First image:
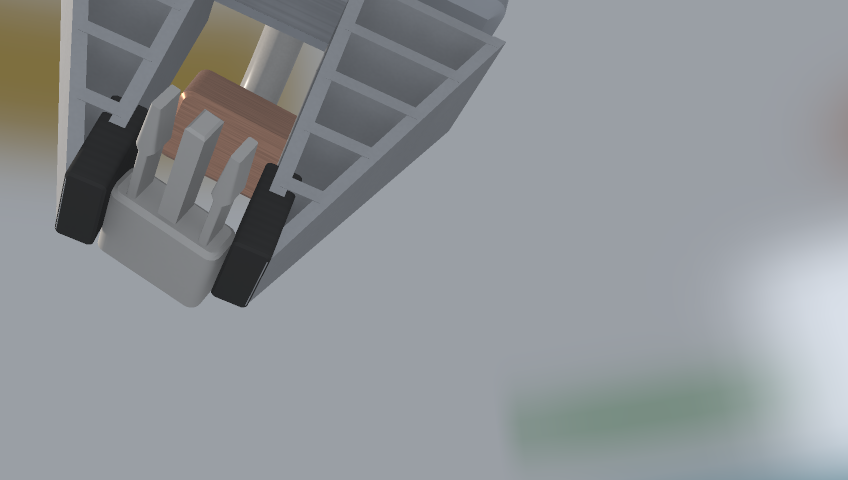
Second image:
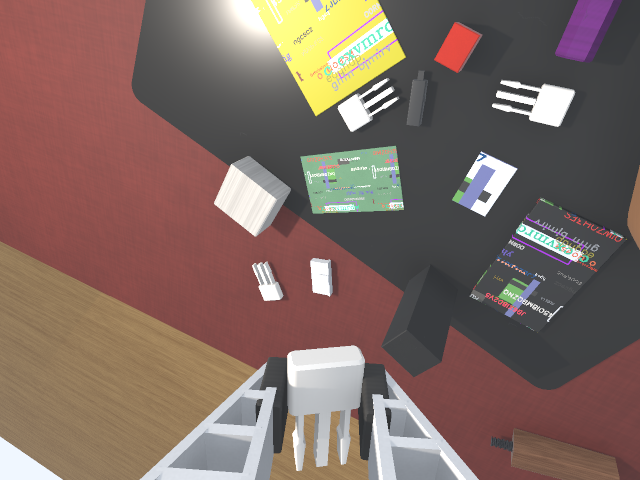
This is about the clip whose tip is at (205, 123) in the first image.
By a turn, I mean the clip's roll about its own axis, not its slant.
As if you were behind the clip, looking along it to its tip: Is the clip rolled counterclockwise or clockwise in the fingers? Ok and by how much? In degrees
Counterclockwise, 14°

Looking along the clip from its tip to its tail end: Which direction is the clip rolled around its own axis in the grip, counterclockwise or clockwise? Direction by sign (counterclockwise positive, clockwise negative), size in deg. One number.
-14

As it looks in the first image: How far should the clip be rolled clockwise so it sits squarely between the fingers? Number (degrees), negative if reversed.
-14

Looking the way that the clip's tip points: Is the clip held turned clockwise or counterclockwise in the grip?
Counterclockwise
